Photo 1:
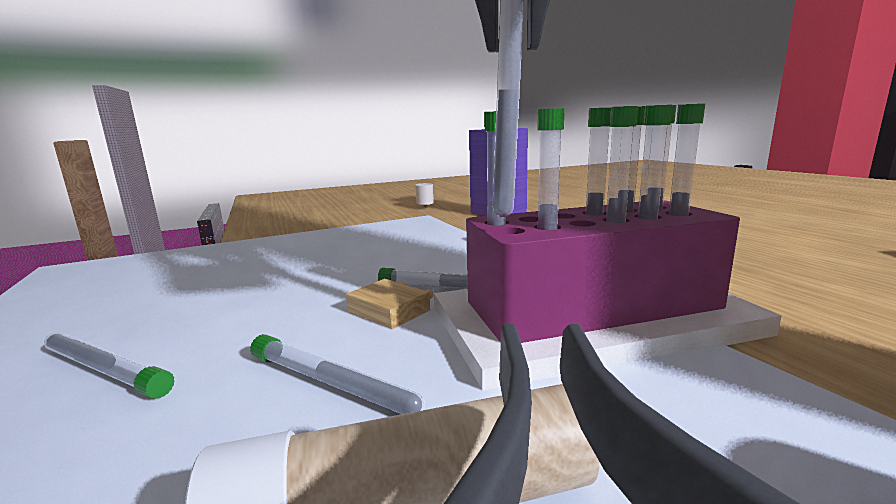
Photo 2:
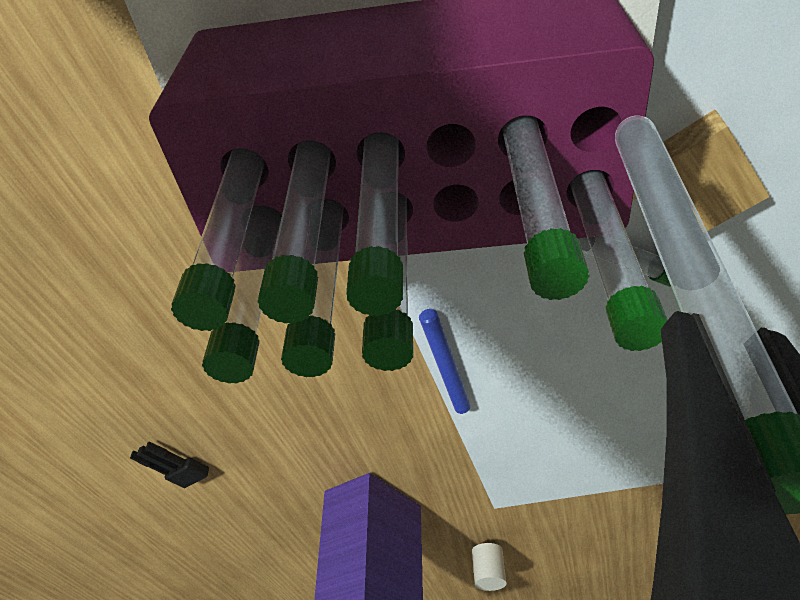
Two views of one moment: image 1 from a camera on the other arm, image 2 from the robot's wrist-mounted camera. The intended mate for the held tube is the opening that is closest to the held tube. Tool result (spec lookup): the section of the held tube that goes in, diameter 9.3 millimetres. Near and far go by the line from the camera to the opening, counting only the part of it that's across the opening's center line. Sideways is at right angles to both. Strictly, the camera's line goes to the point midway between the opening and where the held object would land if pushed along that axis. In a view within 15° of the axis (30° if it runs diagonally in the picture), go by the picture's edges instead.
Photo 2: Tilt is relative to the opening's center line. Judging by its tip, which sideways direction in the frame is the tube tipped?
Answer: Right
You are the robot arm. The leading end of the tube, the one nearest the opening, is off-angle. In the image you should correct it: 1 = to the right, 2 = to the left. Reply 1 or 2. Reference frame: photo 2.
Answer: 2
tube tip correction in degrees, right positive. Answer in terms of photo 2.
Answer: -1.5
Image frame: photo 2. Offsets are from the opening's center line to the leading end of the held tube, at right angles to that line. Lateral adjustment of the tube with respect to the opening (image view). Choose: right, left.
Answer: Left
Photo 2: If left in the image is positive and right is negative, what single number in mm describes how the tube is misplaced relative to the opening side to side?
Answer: -7.6 mm
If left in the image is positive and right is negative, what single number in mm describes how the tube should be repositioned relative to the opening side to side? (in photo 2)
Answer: +7.6 mm
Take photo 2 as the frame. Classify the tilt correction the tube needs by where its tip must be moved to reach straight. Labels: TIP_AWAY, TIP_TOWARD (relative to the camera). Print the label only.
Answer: TIP_TOWARD
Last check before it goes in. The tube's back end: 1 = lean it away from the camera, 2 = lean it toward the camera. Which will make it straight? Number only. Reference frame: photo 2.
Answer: 1
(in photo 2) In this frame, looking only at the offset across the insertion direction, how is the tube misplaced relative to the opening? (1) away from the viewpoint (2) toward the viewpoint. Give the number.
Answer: 2
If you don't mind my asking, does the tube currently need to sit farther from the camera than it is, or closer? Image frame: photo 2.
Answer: farther
